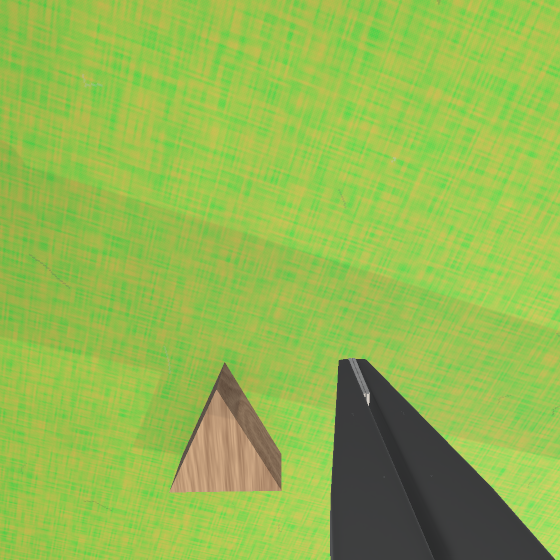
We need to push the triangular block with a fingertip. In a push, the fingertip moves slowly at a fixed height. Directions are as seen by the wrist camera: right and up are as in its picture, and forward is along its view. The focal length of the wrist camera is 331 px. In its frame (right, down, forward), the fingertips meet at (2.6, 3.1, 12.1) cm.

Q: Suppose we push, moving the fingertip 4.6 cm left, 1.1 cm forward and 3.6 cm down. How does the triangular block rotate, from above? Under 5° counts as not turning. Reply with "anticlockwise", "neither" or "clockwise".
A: neither
